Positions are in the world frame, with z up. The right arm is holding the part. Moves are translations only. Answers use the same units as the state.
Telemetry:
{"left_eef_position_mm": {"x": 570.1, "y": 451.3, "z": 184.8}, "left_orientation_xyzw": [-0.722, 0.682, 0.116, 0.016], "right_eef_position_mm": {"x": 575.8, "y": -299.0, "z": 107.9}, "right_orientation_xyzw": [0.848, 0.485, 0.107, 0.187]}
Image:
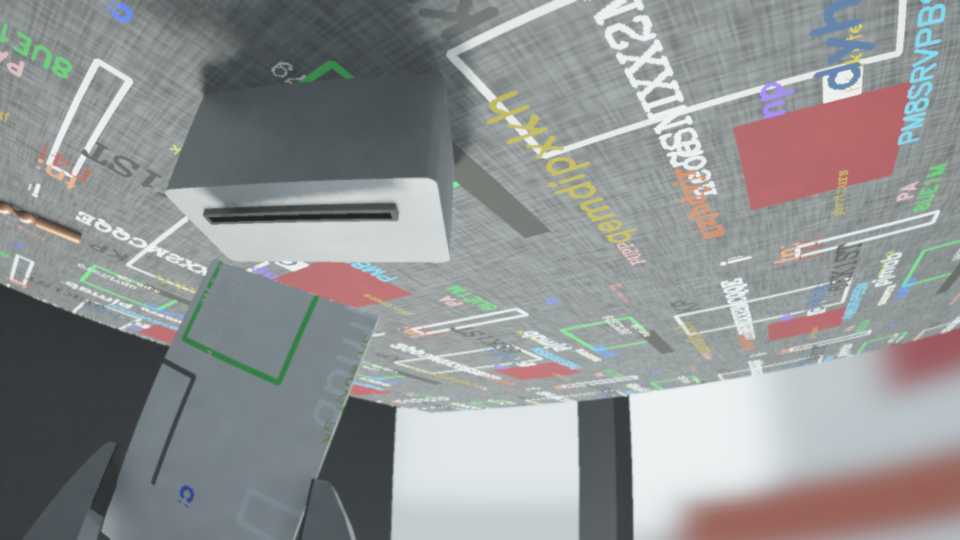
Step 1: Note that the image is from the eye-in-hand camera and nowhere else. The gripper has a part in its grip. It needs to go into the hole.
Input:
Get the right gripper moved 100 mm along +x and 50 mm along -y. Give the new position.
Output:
{"x": 675.8, "y": -349.0, "z": 107.9}
